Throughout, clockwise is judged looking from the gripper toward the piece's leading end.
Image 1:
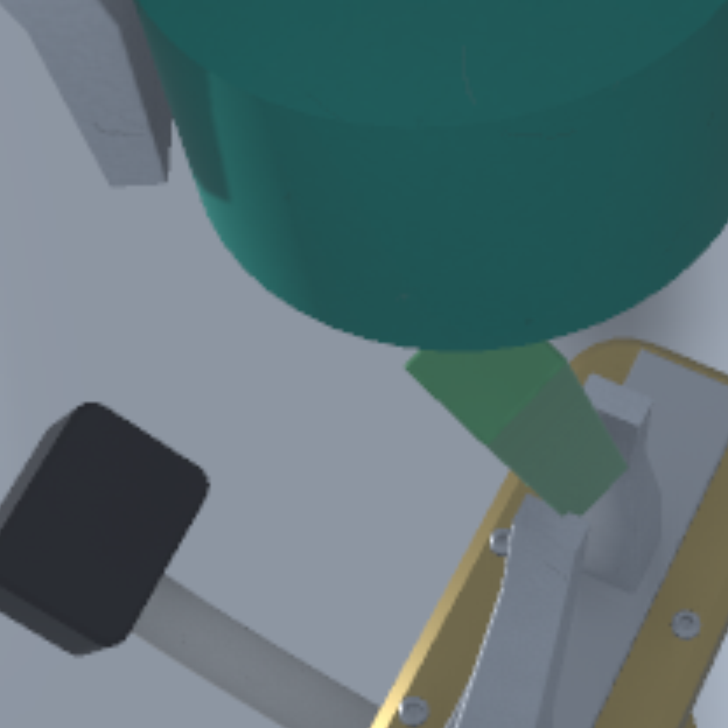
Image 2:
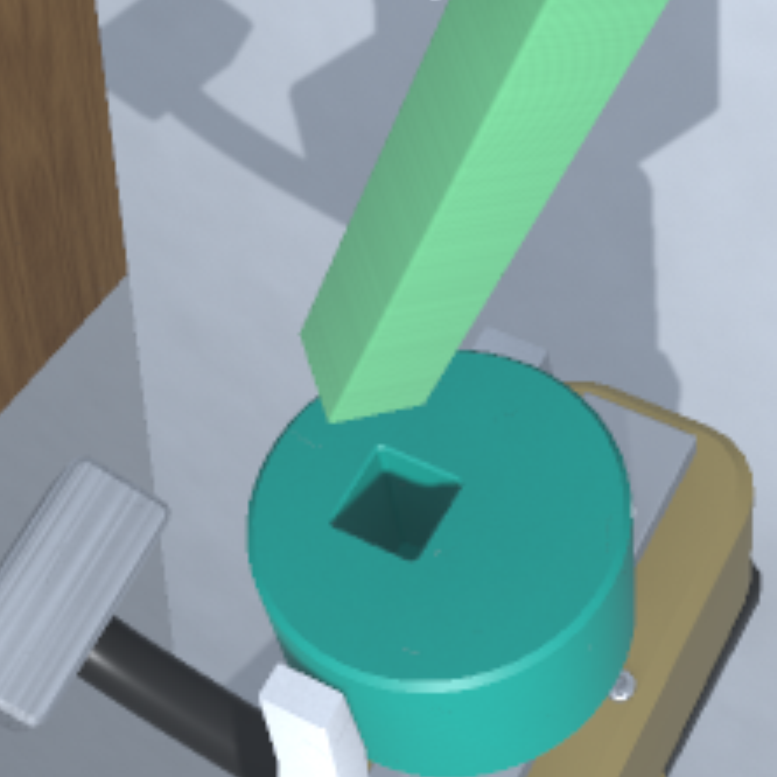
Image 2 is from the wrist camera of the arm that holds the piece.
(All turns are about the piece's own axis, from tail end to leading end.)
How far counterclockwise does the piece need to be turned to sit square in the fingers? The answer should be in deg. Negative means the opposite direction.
-20
